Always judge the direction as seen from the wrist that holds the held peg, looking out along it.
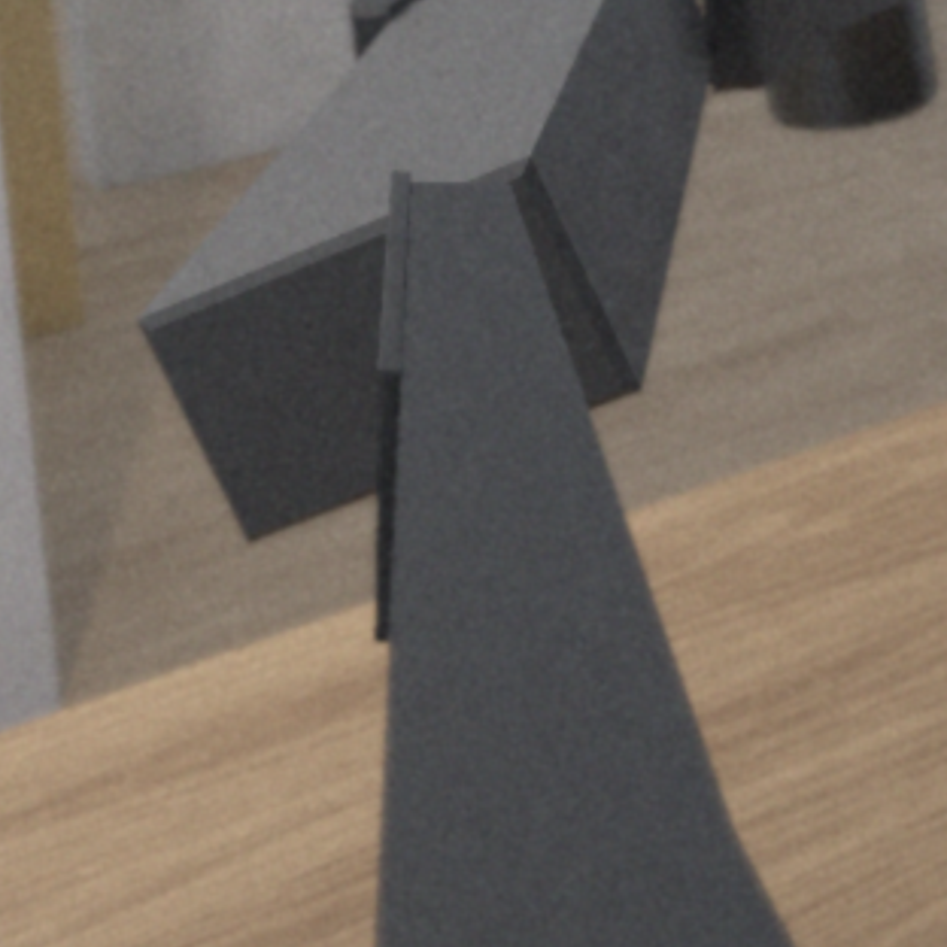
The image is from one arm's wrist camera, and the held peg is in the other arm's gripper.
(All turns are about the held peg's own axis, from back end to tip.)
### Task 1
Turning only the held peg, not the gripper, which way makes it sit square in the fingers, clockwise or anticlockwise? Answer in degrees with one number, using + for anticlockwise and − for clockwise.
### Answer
19
